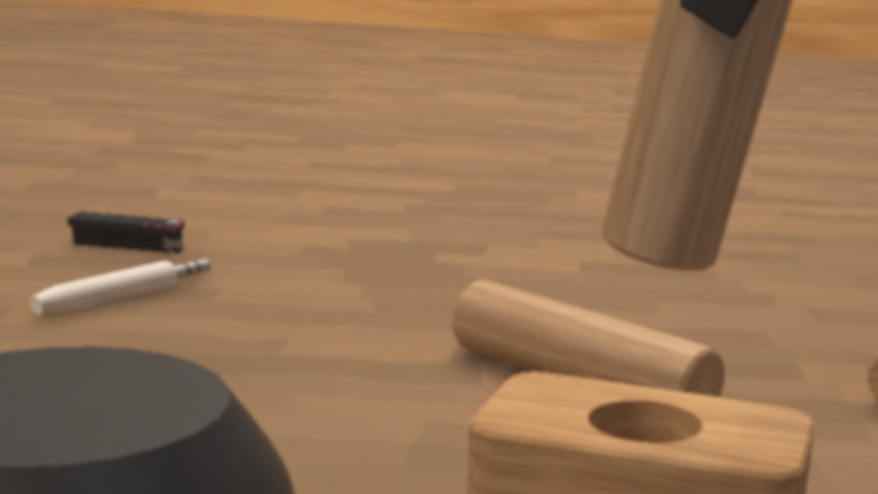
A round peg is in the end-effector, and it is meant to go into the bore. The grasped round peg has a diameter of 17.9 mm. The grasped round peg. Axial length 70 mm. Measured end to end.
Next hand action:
Tilt the round peg's top 10.5 deg to the left, pivoting on its lower end. Move the round peg 4 mm further from the camera. Then slide it straight in.
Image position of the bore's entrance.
[645, 420]
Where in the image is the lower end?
[657, 251]
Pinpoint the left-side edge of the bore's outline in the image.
[587, 416]
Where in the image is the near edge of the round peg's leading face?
[655, 266]
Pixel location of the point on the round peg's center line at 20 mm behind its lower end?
[693, 120]
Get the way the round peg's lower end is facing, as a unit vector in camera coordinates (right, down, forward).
[-0.25, 0.87, 0.42]
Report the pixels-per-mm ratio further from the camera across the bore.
2.3
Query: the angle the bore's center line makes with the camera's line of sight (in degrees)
68.7
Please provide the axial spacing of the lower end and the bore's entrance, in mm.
29
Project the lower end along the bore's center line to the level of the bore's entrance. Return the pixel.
[642, 429]
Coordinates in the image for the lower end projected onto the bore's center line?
[659, 245]
